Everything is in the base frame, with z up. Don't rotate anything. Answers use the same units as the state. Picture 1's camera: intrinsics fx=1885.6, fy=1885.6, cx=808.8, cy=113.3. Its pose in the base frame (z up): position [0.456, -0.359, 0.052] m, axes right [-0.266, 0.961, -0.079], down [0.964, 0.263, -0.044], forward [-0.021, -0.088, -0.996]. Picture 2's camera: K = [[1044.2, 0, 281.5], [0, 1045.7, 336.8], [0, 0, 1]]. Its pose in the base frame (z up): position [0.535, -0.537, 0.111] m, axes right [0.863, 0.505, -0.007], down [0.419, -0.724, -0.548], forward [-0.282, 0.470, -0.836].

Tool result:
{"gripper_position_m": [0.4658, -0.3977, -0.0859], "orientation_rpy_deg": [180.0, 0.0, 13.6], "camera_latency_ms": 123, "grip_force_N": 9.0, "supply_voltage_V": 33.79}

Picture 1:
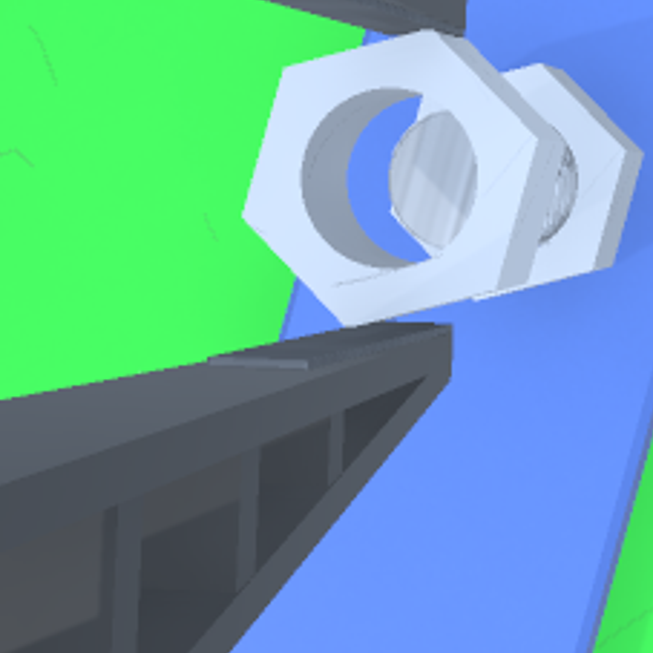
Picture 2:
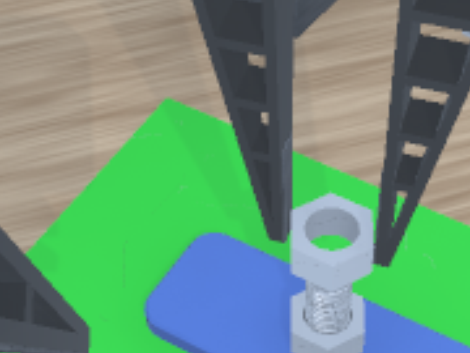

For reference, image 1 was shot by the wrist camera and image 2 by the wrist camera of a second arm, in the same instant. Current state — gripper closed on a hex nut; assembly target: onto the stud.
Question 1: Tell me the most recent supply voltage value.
33.79 V

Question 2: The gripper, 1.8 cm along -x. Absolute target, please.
[0.4478, -0.3977, -0.0859]
